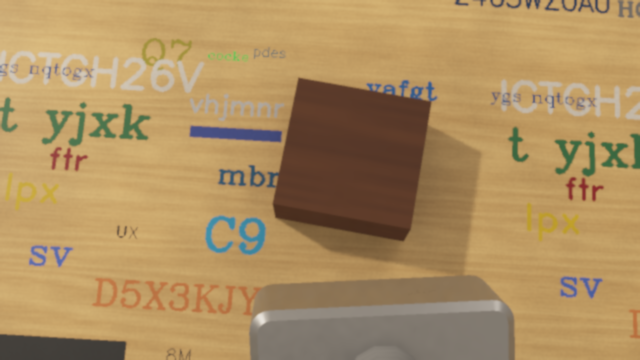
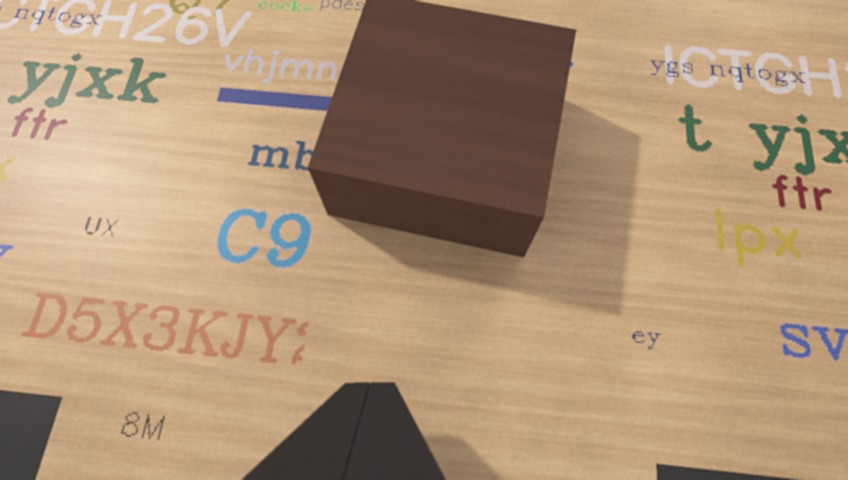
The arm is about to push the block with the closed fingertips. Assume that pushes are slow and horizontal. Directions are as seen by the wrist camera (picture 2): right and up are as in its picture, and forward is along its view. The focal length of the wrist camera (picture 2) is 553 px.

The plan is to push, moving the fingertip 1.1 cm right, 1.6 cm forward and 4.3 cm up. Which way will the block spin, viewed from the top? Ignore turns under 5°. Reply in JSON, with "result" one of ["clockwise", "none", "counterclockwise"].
{"result": "none"}
